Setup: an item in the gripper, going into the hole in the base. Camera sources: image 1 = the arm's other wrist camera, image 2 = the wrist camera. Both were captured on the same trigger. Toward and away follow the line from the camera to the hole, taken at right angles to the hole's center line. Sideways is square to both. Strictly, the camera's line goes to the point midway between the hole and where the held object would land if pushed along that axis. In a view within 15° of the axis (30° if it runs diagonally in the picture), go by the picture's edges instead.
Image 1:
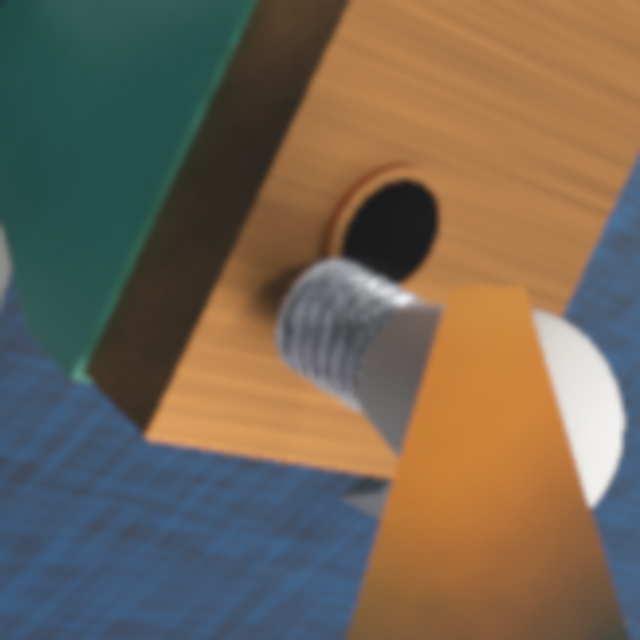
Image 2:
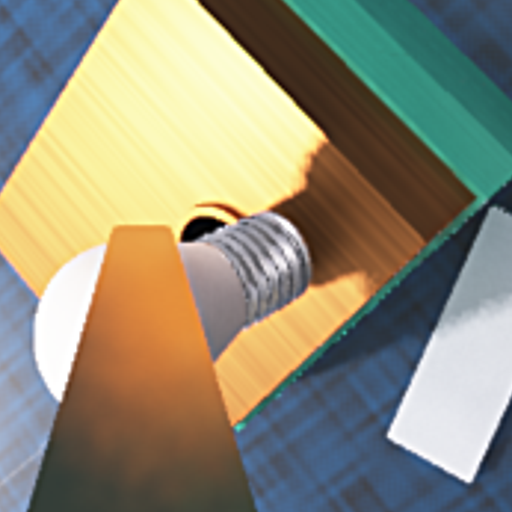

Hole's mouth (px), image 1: [391, 236]
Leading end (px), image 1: [317, 313]
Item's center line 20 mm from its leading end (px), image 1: [420, 372]
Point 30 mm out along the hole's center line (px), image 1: [527, 326]
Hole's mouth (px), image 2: [217, 259]
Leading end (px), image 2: [277, 255]
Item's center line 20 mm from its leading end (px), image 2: [196, 297]
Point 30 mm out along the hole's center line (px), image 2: [111, 335]
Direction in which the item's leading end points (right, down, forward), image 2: [0.74, -0.24, 0.63]
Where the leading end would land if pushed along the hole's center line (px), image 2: [281, 252]
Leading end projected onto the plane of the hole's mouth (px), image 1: [312, 309]

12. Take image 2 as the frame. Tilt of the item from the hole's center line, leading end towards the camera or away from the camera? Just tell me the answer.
Towards

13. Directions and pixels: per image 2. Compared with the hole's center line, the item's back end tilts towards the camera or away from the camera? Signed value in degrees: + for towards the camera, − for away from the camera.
-5

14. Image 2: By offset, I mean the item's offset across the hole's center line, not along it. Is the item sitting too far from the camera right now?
No

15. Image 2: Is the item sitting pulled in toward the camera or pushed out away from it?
Pulled in toward the camera, 14.2 mm.

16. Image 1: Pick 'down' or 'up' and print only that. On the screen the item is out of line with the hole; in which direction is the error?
down

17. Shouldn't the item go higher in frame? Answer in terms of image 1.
Yes
